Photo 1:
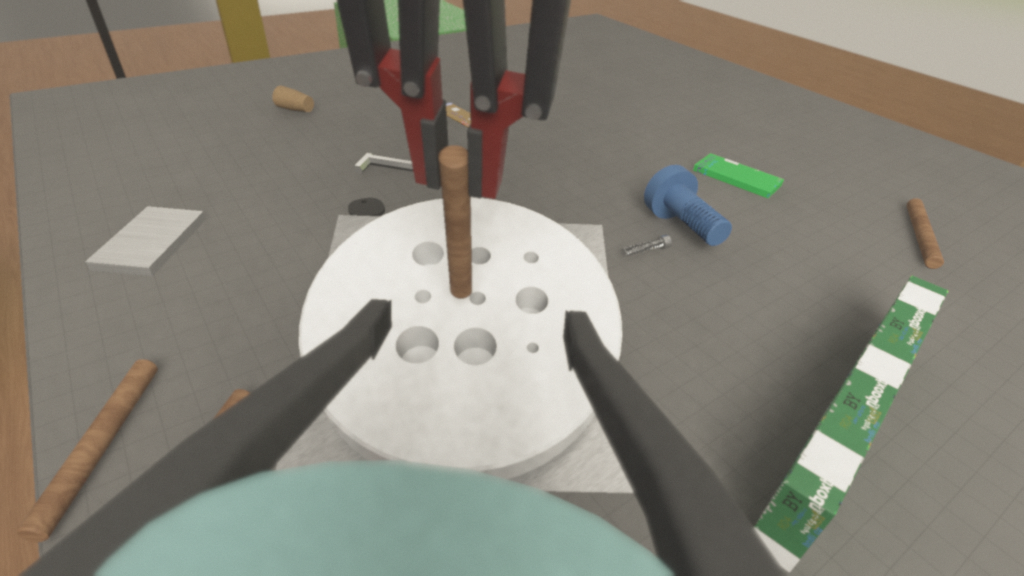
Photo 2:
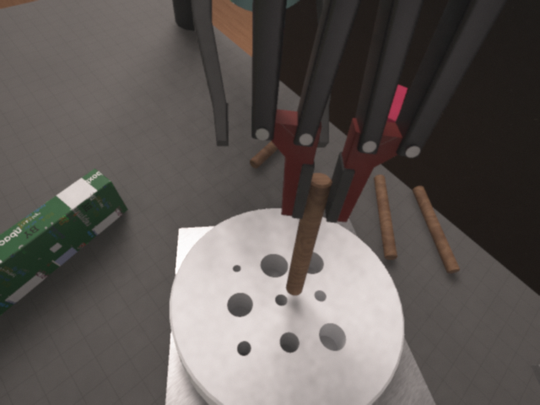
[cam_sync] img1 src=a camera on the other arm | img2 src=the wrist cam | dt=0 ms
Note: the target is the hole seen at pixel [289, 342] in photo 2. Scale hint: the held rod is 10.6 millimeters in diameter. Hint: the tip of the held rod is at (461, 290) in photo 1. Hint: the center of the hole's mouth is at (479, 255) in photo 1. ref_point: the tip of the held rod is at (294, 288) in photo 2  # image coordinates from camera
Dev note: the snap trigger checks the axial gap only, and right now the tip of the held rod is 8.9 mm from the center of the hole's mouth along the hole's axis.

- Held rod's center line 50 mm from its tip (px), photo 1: (457, 222)
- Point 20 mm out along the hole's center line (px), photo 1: (479, 229)
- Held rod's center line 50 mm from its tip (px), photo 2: (306, 234)
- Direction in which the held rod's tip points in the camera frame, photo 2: [-0.08, 0.75, 0.66]
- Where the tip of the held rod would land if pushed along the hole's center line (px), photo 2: (292, 296)
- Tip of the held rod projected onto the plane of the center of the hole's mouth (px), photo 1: (461, 301)
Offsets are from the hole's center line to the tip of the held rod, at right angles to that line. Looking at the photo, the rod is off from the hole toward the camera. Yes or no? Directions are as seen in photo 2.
No
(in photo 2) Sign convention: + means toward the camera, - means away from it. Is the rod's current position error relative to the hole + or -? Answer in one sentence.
The error is -.
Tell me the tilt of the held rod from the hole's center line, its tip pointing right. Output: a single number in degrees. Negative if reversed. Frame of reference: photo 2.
1
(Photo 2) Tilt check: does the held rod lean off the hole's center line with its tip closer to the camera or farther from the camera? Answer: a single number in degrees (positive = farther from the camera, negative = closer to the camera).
-3
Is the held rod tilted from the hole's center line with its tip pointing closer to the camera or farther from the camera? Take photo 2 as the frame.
Closer
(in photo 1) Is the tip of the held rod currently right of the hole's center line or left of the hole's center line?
Left
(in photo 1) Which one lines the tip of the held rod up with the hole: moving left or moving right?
Right
